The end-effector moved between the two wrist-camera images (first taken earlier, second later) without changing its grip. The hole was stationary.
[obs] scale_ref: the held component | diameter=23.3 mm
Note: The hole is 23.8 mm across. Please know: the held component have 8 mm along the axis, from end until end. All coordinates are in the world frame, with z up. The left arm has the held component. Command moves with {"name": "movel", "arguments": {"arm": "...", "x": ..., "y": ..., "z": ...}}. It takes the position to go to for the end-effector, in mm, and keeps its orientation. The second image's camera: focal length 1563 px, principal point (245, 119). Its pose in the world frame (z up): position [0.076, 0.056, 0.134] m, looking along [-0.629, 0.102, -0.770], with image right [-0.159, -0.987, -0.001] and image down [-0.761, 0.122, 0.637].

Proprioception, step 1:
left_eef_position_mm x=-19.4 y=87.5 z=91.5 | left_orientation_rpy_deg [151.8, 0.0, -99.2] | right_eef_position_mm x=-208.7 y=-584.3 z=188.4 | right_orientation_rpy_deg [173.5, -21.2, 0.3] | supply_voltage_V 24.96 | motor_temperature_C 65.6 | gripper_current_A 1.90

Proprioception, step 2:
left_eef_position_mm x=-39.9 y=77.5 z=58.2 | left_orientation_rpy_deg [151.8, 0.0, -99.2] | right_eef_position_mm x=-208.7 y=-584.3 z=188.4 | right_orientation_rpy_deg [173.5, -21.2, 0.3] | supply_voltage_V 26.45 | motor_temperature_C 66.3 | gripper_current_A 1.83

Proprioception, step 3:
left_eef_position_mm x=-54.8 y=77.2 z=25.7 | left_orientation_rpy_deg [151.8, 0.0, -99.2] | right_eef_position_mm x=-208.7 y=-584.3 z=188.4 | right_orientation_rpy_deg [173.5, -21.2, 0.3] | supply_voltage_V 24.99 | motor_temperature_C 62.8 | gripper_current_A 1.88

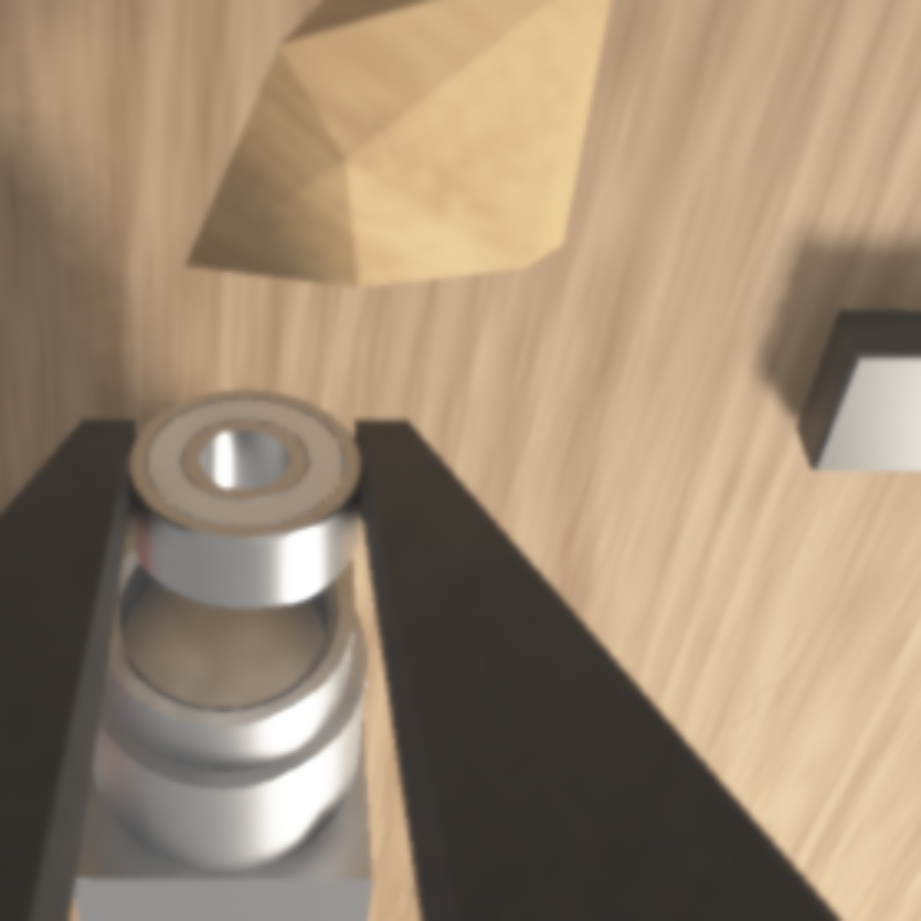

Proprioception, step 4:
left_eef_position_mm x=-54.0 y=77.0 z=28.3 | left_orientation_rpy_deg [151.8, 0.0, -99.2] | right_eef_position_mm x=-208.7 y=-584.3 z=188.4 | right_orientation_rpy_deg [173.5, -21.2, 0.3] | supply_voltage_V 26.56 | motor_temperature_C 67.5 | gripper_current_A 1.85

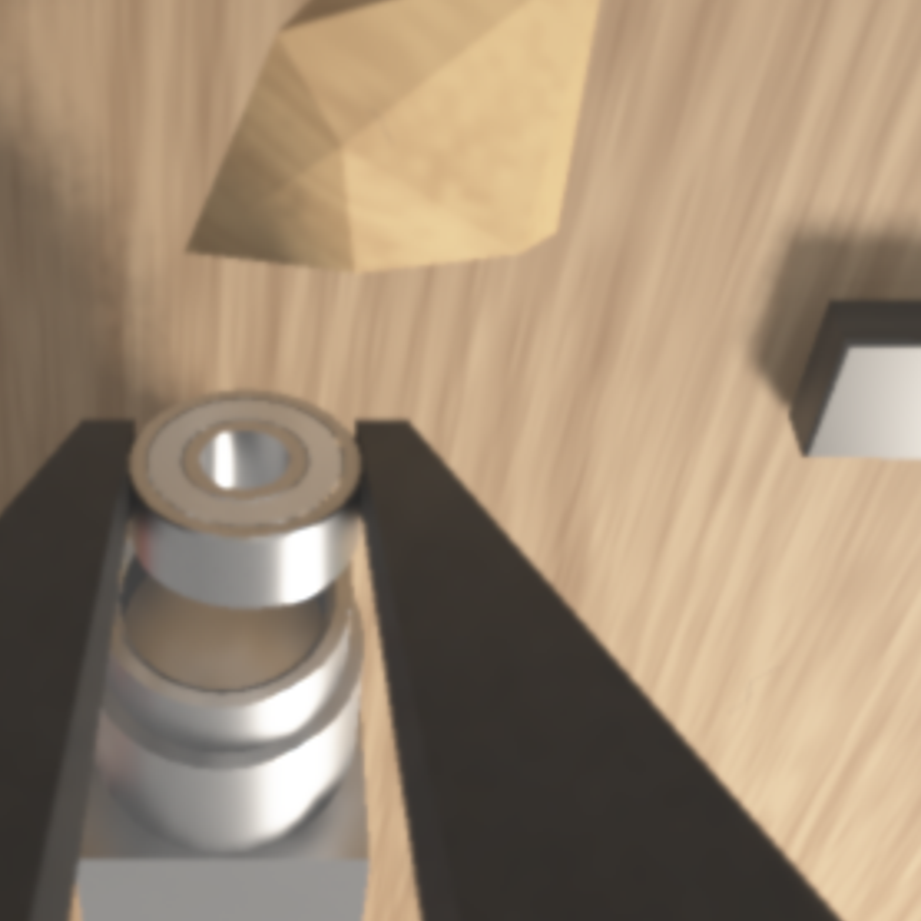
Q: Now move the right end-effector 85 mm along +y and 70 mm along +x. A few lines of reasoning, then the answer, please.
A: Now at x=-208.7 y=-584.3 z=188.4
Move by x=70.0 y=85.0 z=0.0
x: -208.7 + 70.0 = -138.7
y: -584.3 + 85.0 = -499.3
z: 188.4 + 0.0 = 188.4
So: {"name": "movel", "arguments": {"arm": "right", "x": -138.7, "y": -499.3, "z": 188.4}}
